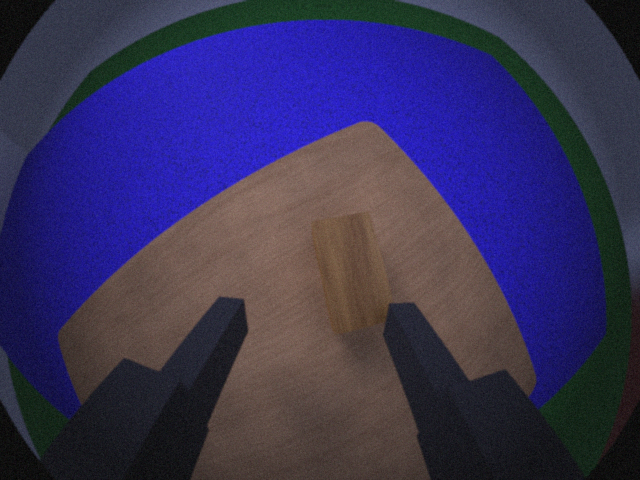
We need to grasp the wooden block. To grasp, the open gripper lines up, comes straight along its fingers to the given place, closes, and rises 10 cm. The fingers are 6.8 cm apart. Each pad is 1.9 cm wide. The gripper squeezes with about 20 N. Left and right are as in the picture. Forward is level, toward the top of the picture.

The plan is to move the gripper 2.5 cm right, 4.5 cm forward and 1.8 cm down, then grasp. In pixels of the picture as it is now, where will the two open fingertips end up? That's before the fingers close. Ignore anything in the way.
(300, 237) and (410, 241)

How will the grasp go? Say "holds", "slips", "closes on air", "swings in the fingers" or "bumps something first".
holds
